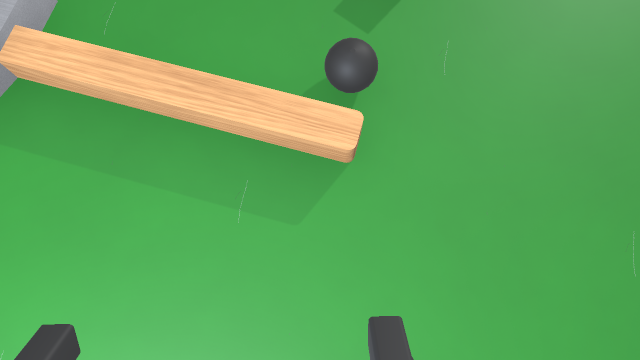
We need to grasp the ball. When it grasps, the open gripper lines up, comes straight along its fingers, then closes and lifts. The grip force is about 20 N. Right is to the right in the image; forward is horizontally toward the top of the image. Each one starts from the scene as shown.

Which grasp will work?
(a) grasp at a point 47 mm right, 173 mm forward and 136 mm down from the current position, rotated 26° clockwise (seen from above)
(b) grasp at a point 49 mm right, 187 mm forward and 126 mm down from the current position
(a)

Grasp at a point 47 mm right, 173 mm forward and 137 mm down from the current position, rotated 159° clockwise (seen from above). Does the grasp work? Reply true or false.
true

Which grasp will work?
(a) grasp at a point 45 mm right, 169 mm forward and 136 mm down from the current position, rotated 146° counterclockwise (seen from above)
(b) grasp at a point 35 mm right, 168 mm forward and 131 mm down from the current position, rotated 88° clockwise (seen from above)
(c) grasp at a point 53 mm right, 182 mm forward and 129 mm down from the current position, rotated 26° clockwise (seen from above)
(a)
